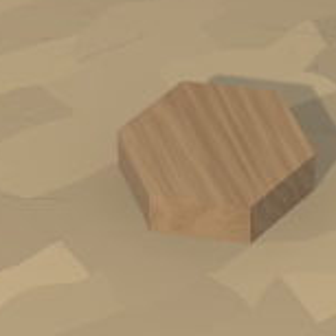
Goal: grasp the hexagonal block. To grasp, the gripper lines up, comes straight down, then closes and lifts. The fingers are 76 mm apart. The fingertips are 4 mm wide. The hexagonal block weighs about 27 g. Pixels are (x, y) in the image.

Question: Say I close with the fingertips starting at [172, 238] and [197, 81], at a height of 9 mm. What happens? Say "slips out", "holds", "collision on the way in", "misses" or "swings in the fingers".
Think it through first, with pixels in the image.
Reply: Way in: clear.
The fingers overlap it by 7 mm from their tips.
Width at the pads: 56 mm
Once gripped, the pads press on it about 5° from head-on.
Weight: about 27 g
Center of mass: [215, 160], 10 mm horizontally from the middle of where it's gripped
The pads can hold that.
Answer: holds
